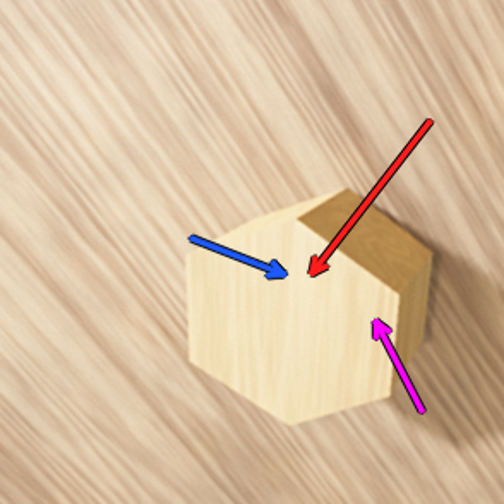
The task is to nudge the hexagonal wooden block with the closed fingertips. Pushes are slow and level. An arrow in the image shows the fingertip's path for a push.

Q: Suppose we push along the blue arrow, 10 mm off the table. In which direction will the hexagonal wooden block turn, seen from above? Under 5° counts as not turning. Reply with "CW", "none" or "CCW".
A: none
